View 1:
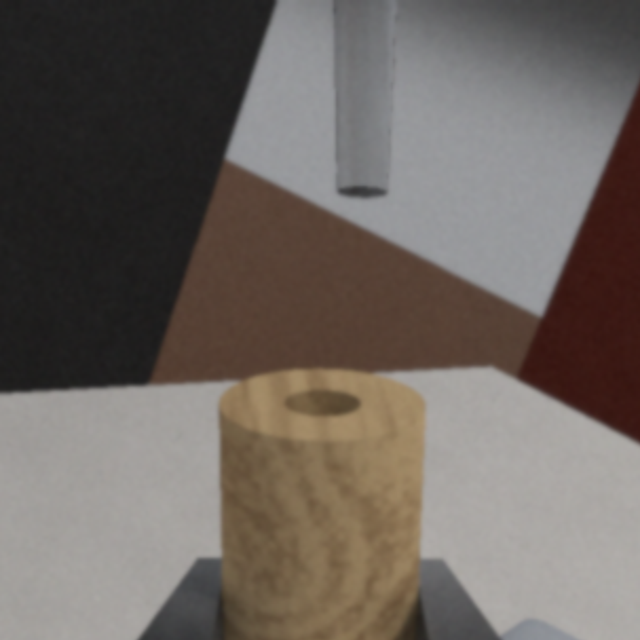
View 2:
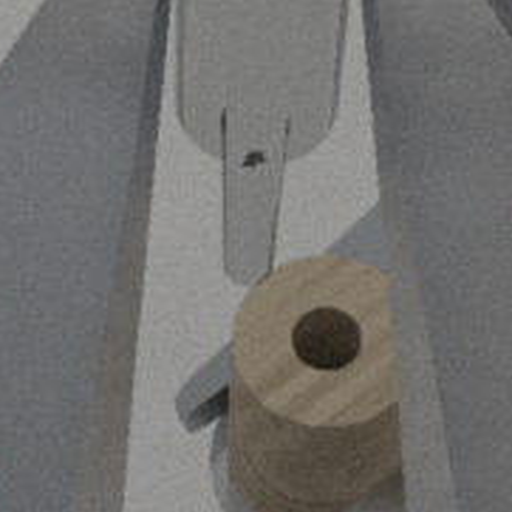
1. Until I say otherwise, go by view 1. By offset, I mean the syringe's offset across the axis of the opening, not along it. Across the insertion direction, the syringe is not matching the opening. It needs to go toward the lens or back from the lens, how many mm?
Toward the lens, 6 mm.
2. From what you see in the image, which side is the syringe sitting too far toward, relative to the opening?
The right
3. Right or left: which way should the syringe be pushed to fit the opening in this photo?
It should be pushed to the left.
